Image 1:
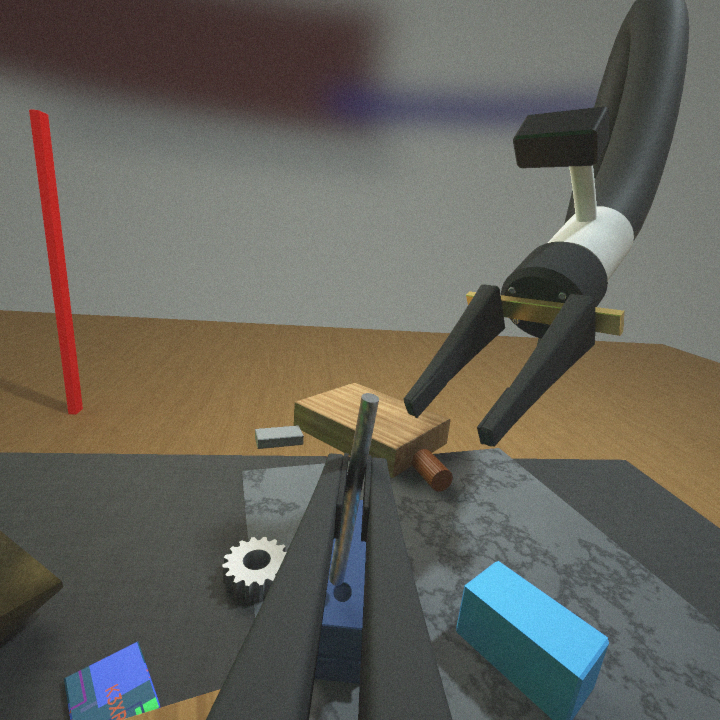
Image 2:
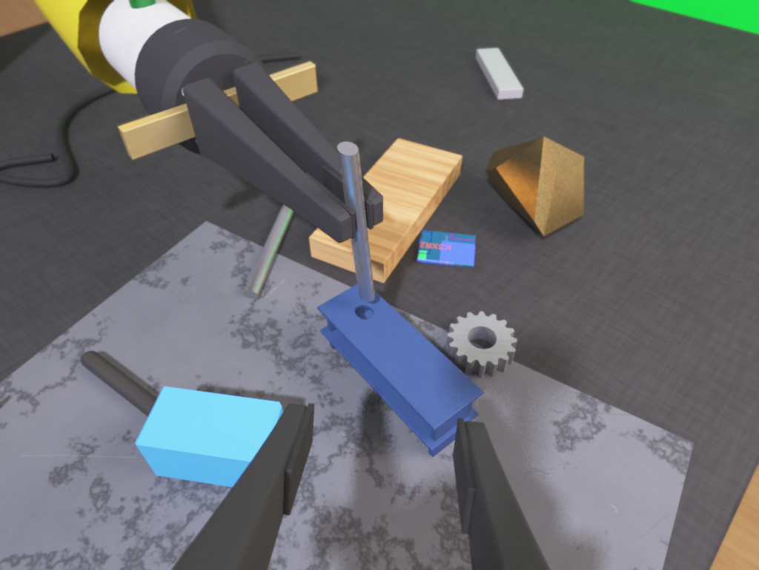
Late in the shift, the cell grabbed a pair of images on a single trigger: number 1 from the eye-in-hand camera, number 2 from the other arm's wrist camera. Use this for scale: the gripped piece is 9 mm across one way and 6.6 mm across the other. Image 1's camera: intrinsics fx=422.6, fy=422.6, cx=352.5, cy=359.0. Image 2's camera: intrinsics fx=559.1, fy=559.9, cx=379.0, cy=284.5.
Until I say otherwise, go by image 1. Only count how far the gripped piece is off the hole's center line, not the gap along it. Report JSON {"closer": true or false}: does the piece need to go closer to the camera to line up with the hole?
{"closer": false}
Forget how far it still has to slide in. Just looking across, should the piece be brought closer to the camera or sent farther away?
farther away
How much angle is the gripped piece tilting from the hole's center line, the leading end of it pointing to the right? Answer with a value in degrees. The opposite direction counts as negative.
-4.8
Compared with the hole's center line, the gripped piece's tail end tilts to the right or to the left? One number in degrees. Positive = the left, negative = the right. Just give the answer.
-4.8
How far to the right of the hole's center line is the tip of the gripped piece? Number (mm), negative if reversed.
-3
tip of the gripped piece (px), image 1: [336, 577]
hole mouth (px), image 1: [342, 591]
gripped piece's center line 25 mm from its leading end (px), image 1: [346, 527]
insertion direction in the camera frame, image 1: [-0.08, 0.95, 0.29]
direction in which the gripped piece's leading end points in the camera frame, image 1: [-0.16, 0.95, 0.28]
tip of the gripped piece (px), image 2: [366, 295]
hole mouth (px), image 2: [364, 311]
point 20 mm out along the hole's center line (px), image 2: [362, 282]
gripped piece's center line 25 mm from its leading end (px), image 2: [362, 258]
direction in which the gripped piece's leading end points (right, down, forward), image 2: [0.06, 0.64, 0.76]
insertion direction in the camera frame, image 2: [0.01, 0.69, 0.73]
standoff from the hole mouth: 9 mm
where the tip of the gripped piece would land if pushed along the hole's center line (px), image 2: [367, 307]
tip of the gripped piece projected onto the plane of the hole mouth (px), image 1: [335, 593]
